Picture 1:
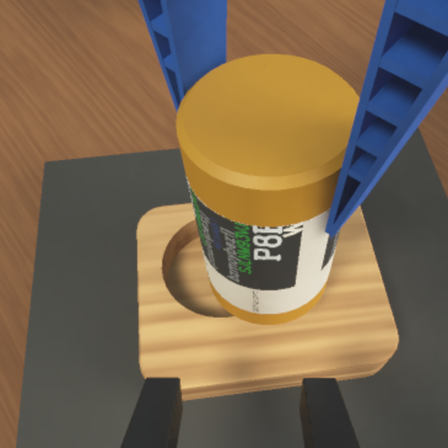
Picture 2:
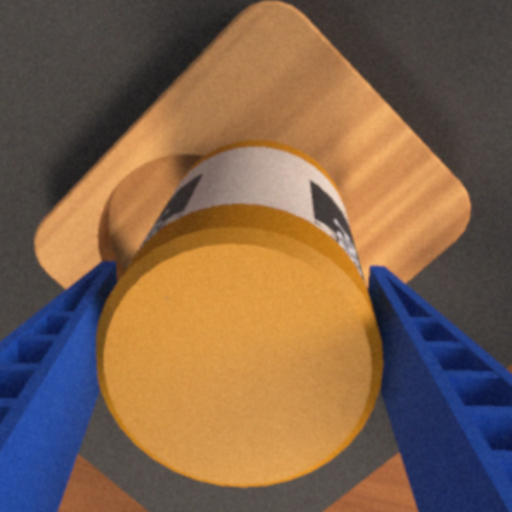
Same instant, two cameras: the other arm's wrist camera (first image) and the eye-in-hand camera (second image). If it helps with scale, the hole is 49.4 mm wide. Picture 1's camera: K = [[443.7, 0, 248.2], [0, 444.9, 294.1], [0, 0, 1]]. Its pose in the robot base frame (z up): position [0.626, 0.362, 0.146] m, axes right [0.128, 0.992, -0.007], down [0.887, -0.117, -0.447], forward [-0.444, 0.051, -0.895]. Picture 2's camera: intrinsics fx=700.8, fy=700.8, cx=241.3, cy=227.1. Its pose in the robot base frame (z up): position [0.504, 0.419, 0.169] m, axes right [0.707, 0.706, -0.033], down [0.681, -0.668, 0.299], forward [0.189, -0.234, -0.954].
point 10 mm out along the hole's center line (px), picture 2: (184, 256)

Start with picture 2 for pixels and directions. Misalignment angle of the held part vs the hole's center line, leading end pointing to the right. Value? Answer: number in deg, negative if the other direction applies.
+2

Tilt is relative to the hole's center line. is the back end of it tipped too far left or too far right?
left
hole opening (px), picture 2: (188, 243)
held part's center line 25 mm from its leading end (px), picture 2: (252, 257)
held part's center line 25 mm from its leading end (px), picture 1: (268, 236)
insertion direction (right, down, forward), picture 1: [0.01, 0.45, 0.89]

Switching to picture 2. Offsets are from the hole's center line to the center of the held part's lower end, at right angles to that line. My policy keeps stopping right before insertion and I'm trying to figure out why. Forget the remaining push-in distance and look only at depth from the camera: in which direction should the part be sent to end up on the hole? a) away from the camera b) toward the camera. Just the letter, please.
a
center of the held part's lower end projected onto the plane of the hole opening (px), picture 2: (257, 223)
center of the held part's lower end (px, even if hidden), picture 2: (257, 225)
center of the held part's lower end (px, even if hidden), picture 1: (267, 273)
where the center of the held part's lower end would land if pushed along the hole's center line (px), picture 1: (267, 276)
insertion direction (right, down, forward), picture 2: [0.03, -0.30, 0.95]
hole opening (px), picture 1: (222, 262)
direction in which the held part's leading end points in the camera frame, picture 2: [0.06, -0.30, 0.95]
